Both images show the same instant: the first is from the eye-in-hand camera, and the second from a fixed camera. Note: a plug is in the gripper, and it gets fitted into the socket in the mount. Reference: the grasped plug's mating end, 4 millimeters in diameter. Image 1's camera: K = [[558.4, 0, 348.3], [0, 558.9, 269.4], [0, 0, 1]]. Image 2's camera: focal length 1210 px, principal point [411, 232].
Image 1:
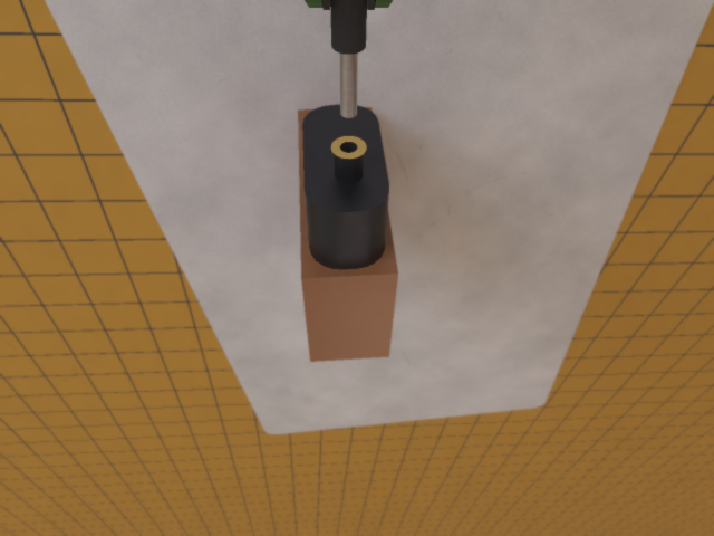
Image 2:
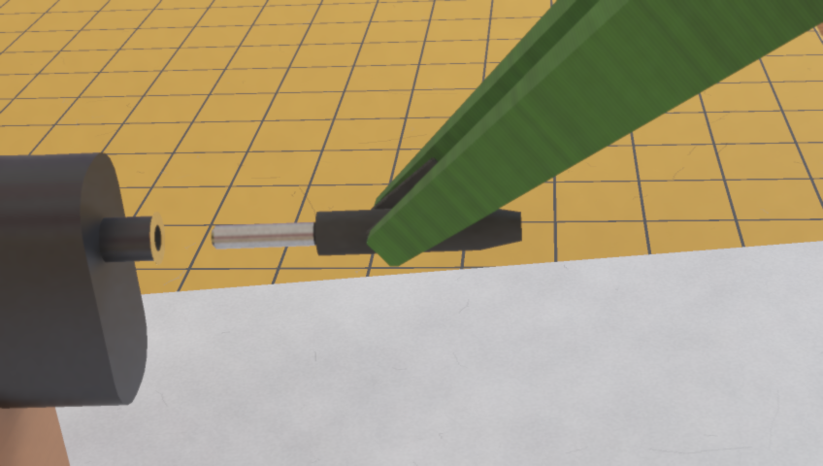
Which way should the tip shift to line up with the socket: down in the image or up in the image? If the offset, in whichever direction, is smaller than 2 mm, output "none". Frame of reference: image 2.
none
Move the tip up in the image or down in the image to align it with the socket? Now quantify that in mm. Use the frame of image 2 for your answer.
0 mm
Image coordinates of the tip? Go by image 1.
[348, 115]
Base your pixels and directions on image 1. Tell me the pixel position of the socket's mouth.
[348, 147]
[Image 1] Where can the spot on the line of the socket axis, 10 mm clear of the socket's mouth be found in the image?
[348, 114]
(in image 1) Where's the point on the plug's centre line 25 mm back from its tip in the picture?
[348, 13]
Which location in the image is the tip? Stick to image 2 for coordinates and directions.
[212, 237]
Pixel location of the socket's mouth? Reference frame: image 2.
[157, 238]
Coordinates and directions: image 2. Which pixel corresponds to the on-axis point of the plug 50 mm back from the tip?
[508, 226]
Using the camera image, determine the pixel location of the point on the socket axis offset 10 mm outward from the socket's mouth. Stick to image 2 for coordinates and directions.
[215, 236]
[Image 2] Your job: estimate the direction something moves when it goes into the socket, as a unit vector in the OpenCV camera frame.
[-1.00, 0.04, 0.07]
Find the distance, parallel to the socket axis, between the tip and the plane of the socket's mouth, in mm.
9 mm
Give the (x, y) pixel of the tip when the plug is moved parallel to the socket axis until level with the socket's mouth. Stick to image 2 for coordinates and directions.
[157, 239]
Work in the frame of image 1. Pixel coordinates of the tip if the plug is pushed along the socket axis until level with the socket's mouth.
[348, 146]
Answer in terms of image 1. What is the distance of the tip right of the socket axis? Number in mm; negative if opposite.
0
